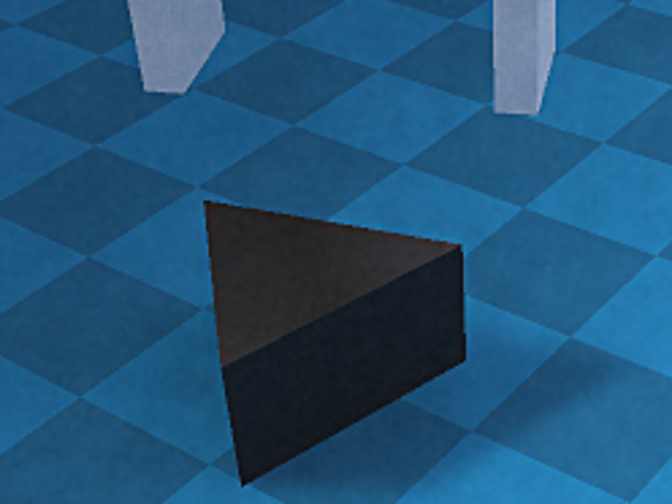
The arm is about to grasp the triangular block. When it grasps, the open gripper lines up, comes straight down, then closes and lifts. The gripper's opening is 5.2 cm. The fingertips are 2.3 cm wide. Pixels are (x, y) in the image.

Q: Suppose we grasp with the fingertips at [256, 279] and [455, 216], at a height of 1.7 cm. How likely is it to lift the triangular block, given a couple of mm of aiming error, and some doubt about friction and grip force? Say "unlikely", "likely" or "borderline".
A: unlikely
